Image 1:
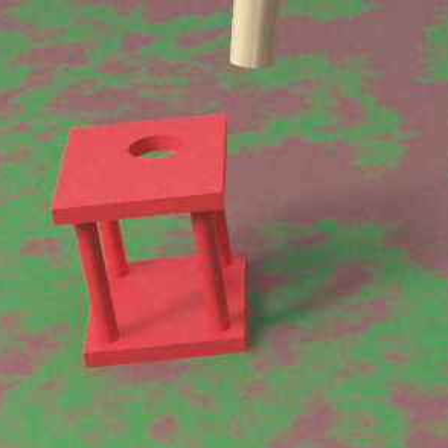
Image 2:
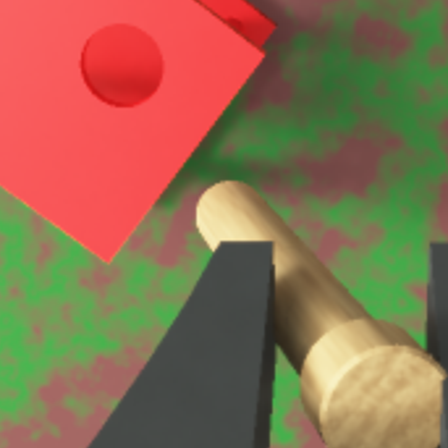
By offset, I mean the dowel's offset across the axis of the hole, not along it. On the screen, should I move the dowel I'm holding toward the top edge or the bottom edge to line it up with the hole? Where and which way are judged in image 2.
top
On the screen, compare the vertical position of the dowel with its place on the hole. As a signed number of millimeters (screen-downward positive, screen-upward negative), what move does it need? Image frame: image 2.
-18.2 mm
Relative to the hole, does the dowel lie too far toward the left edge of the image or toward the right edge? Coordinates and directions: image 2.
It lies too far toward the right edge.
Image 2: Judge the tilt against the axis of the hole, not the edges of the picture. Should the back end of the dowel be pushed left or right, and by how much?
Left, 14°
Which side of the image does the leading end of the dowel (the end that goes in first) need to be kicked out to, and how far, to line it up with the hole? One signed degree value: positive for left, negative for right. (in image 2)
-14°
